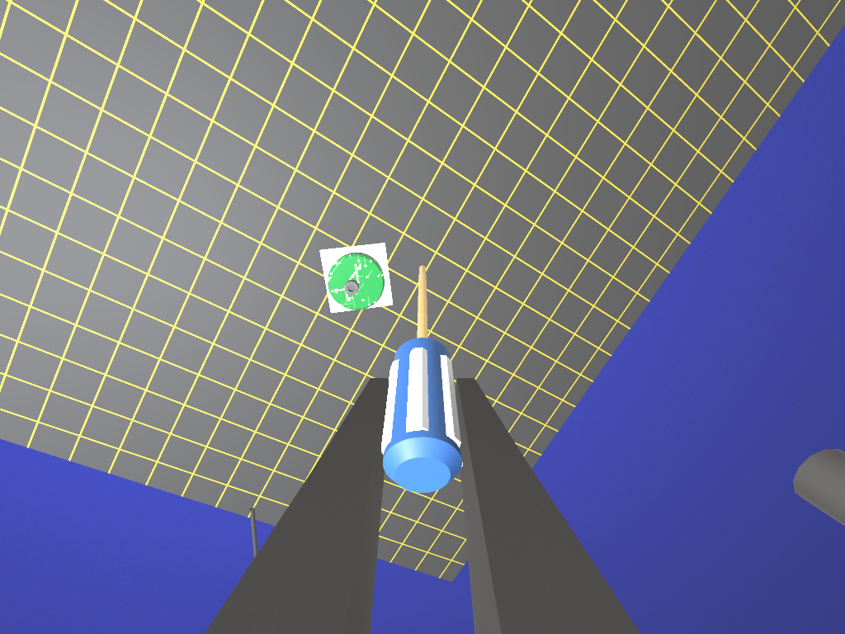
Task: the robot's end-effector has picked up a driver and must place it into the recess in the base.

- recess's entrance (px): (351, 288)
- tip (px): (422, 268)
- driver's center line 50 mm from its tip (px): (422, 313)
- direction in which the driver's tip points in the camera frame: [0.00, -0.50, 0.86]
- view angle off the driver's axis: 22°
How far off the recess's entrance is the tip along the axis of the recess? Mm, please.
Can't tell exactly when looking along the axis: about 0 to 6 mm. A side view would help.
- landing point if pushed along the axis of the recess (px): (421, 267)
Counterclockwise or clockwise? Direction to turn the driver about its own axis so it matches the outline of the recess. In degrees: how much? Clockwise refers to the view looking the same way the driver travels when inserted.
Unclear from this view: somewhere between 0° and 33° counterclockwise. I'd look again from closer, or from another side.
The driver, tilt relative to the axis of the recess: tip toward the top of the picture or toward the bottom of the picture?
up
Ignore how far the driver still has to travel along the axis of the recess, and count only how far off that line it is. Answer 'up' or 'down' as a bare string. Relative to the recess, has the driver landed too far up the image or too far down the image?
up
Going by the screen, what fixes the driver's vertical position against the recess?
Bring it lower
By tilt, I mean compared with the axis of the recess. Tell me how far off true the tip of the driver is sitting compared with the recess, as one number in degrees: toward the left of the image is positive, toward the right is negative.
-8°
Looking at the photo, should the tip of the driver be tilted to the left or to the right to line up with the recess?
To the left.
